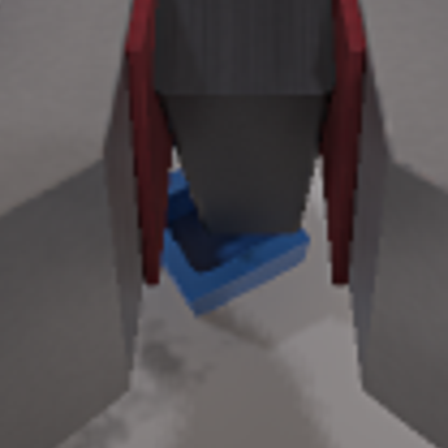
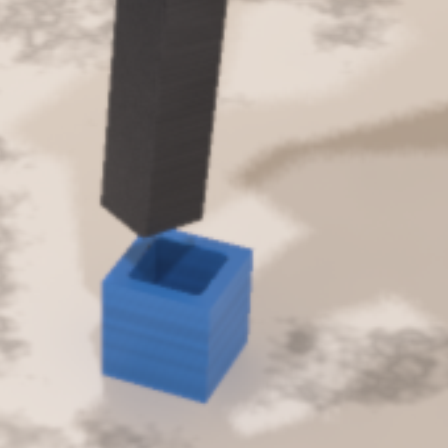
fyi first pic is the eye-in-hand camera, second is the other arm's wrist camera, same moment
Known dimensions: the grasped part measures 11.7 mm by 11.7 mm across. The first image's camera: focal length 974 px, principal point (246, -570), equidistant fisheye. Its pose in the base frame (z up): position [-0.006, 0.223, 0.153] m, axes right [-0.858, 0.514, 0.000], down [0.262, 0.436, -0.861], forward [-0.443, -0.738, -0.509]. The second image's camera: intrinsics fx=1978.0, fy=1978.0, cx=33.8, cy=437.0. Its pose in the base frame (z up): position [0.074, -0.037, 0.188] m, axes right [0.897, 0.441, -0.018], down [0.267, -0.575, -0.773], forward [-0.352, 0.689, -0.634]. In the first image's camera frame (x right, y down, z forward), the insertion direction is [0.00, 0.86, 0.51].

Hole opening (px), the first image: (215, 219)
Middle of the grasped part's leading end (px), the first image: (252, 192)
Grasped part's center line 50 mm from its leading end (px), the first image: (246, 82)
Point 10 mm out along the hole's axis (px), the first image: (213, 202)
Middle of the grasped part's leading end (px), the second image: (151, 210)
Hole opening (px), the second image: (178, 265)
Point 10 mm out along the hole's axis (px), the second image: (180, 209)
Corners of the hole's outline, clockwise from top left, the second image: (157, 235), (230, 254), (199, 295), (125, 276)
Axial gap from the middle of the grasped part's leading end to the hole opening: 8 mm
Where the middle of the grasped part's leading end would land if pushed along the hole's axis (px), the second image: (150, 255)
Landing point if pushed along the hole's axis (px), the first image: (251, 206)
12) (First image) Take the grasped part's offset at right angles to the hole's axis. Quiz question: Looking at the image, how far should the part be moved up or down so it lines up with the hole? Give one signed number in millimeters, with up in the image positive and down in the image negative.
-2 mm
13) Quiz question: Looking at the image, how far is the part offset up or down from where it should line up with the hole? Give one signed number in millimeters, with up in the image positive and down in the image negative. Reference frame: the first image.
+2 mm
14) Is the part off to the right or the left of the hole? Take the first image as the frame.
It's off to the right.
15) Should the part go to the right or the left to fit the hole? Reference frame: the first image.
It should go to the left.
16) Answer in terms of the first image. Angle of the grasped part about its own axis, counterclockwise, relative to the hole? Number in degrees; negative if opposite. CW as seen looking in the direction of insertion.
-31
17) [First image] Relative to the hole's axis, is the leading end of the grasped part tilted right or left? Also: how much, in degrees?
Right, 1°
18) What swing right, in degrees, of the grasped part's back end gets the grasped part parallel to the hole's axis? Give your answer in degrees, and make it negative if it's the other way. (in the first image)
1
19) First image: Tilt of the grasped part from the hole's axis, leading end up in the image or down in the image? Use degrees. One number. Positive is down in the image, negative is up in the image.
-4
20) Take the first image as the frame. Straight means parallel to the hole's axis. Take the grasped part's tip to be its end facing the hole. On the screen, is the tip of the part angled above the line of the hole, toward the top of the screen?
Yes
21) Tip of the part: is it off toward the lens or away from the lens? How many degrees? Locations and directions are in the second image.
Toward the lens, 2°
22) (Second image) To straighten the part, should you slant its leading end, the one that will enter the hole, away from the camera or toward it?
away
